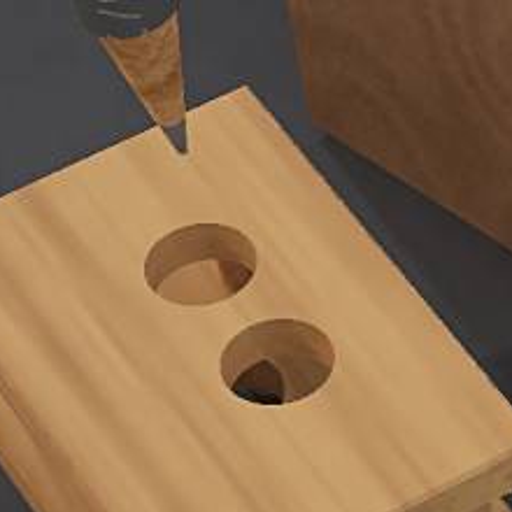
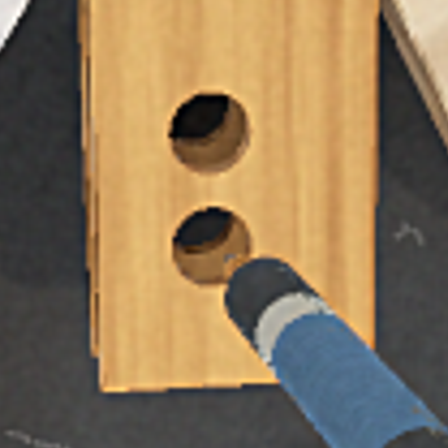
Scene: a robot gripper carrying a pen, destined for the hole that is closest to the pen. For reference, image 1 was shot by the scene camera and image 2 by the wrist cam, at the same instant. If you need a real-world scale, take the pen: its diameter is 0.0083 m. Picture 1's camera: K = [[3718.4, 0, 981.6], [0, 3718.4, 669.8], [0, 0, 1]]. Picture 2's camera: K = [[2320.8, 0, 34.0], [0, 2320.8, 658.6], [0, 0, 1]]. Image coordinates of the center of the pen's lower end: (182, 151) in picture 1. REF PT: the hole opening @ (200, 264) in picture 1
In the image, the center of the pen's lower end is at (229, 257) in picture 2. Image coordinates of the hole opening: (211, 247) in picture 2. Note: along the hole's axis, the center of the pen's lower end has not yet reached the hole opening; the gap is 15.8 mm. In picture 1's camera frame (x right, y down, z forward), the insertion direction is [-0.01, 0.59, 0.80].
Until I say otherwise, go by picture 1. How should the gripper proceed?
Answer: Swing the pen's back end 5° right, pivoting on its leading end. Shift the pen 0.7 mm left and 2.5 mm away from the camera. Then guide it straight in.
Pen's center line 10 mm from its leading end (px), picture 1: (152, 65)
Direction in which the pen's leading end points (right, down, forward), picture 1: [0.06, 0.56, 0.83]
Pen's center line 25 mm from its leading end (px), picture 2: (280, 315)
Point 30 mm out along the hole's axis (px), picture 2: (244, 312)
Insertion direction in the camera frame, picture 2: [-0.04, -0.39, 0.92]
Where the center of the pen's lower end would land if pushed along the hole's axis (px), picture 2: (213, 225)
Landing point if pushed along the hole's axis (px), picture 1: (213, 283)
